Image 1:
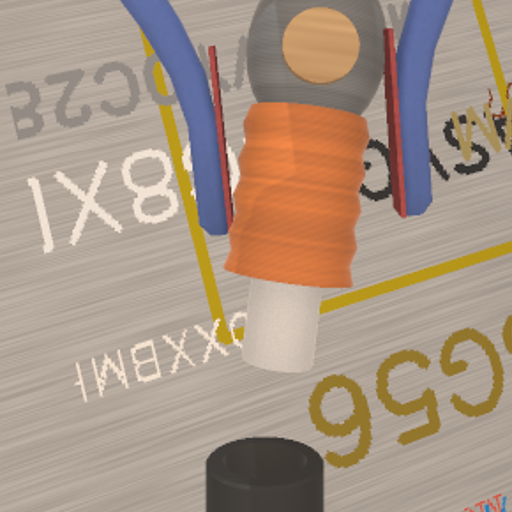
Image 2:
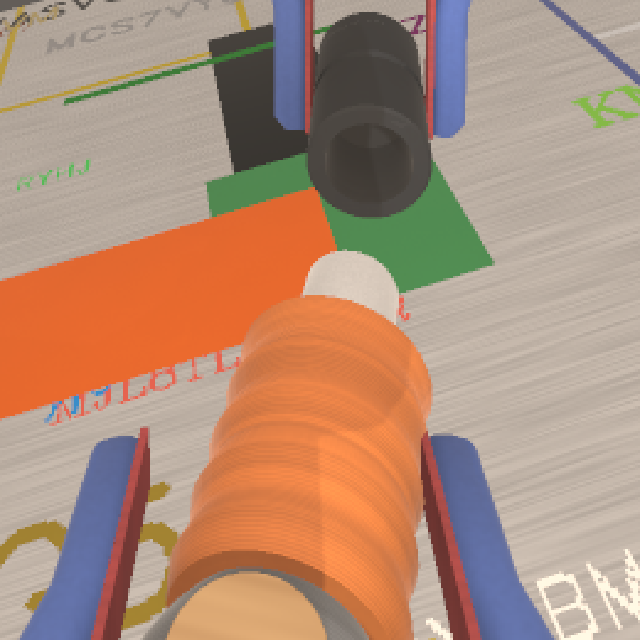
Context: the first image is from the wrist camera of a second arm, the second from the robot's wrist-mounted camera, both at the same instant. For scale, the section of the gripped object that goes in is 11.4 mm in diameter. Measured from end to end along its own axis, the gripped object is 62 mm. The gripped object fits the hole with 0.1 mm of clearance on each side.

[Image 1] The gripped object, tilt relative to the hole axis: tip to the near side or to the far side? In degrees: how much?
near side, 2°

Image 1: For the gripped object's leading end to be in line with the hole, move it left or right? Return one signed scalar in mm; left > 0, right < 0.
1.8

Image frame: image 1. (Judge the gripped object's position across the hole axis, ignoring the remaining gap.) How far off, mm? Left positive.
-1.8 mm
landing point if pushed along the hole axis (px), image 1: (276, 429)
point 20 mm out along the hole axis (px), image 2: (369, 268)
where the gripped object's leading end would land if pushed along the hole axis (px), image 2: (353, 234)
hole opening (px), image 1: (264, 459)

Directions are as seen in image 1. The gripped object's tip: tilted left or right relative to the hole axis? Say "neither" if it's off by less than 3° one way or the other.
left

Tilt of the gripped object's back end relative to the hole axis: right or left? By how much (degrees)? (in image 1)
right, 8°
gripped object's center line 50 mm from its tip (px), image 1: (315, 54)
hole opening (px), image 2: (368, 163)
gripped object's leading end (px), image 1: (276, 362)
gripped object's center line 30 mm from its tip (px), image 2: (303, 527)
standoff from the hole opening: 10.2 mm
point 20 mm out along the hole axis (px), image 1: (264, 313)
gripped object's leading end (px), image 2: (352, 288)

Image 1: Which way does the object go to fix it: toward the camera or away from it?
Toward the camera, 10.6 mm.

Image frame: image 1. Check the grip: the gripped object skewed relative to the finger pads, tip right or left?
left
